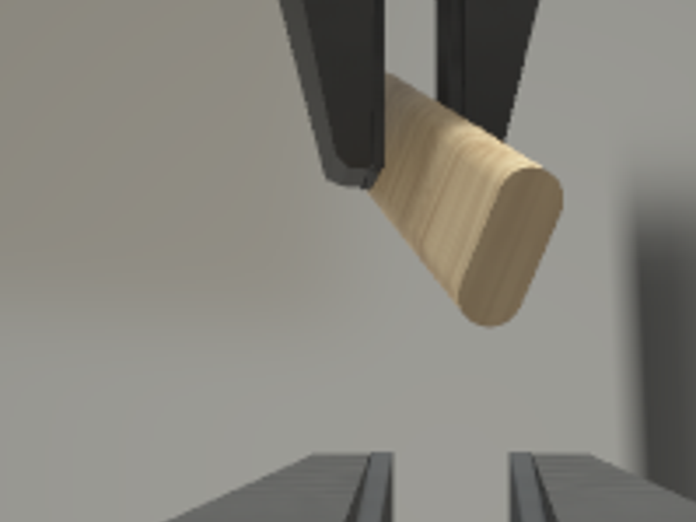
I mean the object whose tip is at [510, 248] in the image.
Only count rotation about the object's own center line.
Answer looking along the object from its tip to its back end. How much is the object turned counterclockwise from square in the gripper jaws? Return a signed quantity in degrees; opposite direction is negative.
-15
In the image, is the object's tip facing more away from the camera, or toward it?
Toward
